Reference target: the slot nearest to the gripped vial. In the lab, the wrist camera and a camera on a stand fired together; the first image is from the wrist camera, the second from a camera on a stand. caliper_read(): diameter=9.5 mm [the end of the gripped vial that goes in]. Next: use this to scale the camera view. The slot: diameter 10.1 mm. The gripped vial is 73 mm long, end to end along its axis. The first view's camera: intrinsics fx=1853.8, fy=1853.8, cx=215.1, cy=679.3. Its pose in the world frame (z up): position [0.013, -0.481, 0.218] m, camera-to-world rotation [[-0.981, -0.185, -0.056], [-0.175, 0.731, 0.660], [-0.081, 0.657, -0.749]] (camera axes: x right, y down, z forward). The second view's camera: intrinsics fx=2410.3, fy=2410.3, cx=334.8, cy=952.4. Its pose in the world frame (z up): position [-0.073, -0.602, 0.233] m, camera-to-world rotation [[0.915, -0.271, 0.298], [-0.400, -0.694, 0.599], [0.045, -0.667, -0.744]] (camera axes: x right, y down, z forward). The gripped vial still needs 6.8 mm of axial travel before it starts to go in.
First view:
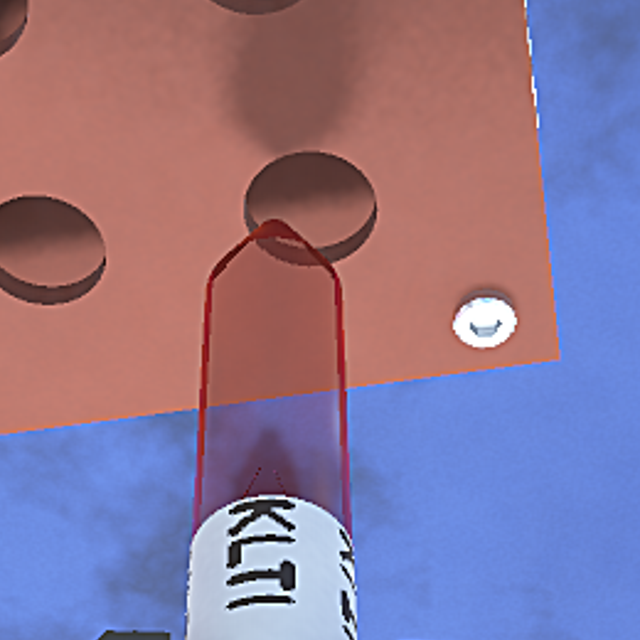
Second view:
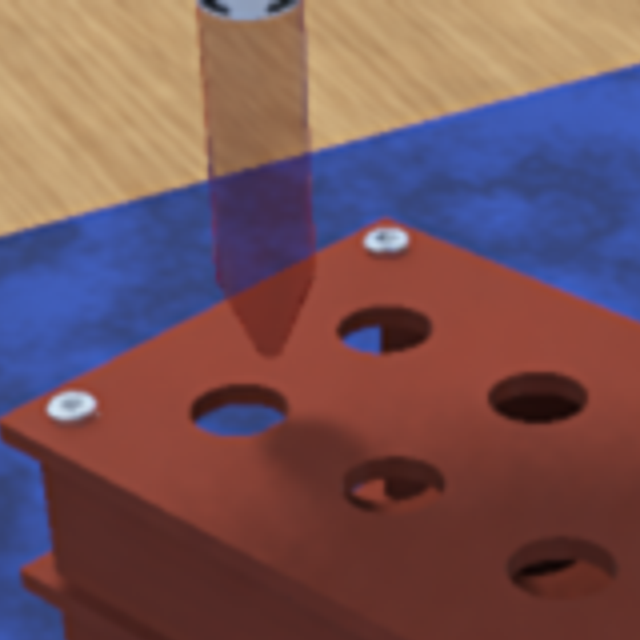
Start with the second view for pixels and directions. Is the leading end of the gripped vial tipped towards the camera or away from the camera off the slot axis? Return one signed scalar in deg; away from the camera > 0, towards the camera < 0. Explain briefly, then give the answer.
Leading end at (269, 351)
30 mm back along its center line: (253, 61)
If it were straight, that would be at (250, 50)
The difference has a component of 9.8 px towards the camera
At about 4.64 px/mm, that's 9.8 / 4.64 = 2.1 mm
Its rear end leans asin(2.1 / 30) = 4° that way, so its leading end points away from the camera
=> 4
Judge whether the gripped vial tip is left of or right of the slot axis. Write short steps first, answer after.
Leading end at (269, 351), slot at (239, 409)
Gap along the axis ≈ 6.8 mm
Pushed straight in, it lands at (273, 412)
Its miss has a component of 34.2 px right
Scale that way ≈ 9.99 px/mm
Offset = 34.2 / 9.99 = 3.4 mm
=> Right
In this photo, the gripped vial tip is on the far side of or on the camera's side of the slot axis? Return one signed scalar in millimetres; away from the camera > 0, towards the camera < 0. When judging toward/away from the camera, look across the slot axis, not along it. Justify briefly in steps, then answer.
The second view: leading end at (269, 351), slot at (239, 409)
The first view: leading end at (274, 233), slot at (310, 210)
Let g be the gap along the axis, d the offset away from the second view's camera, and s the offset to the right in the second view
s ≈ 3.4 mm
In the second view it looks 5.4 mm out along the axis: 0.86 g + 0.51 d = 5.4
In the first view it looks -2.5 mm across the axis (right is positive): -0.5 d - 0.87 s = -2.5
Solving: g = 6.8 mm, d = -0.9 mm
=> -0.9
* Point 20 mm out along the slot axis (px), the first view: (303, 378)
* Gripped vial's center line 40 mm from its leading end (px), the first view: (271, 604)
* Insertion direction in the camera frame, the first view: [0.06, -0.74, 0.67]
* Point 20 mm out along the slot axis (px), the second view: (225, 223)
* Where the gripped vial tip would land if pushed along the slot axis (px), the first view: (277, 180)
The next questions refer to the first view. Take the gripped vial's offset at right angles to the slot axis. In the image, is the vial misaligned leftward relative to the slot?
Yes
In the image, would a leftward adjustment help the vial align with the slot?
No
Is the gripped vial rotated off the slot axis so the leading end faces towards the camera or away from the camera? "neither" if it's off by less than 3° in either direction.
Away
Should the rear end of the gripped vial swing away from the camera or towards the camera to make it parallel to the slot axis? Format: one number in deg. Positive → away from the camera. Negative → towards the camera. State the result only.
4
